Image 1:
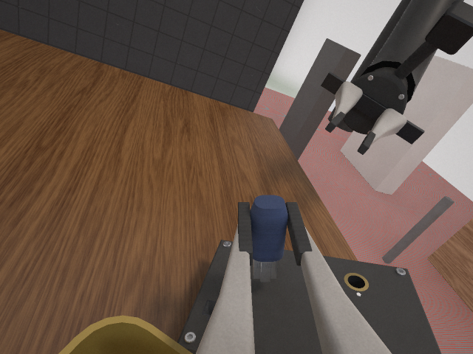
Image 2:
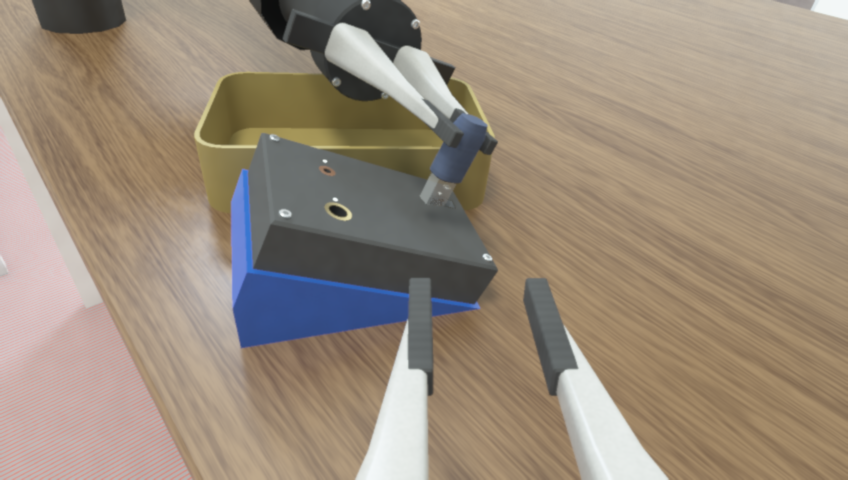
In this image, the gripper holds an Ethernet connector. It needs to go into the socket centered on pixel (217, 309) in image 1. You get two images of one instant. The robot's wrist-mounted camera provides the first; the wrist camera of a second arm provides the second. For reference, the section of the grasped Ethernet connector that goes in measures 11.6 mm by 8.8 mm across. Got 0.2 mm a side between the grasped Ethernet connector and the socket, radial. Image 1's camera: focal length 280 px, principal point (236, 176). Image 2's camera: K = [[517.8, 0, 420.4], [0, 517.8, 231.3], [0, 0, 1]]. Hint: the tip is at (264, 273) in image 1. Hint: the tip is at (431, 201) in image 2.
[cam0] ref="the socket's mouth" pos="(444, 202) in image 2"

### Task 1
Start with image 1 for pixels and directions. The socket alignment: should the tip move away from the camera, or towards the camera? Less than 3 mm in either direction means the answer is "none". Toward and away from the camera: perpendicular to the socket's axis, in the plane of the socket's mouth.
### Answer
towards
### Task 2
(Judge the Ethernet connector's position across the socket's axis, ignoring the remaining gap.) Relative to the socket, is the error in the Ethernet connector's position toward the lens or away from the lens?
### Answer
Away from the lens
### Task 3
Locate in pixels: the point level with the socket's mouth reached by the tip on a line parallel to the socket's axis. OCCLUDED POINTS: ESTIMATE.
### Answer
(263, 285)
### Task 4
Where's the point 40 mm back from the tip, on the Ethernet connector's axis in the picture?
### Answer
(269, 210)
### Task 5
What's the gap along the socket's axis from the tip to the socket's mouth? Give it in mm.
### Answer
8.8 mm
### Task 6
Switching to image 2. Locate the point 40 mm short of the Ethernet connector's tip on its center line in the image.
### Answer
(469, 129)
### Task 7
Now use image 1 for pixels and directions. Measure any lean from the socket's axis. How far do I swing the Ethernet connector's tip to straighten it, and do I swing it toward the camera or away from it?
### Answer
2.1°, toward the camera
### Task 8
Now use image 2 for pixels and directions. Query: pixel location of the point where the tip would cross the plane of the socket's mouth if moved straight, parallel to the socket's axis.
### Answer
(423, 215)
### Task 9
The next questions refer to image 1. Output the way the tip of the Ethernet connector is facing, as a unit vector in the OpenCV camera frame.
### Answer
[0.00, 0.87, 0.50]
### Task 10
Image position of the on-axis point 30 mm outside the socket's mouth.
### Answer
(215, 263)
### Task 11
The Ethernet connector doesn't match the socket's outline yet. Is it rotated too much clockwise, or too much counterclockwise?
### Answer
It's rotated too much counterclockwise.
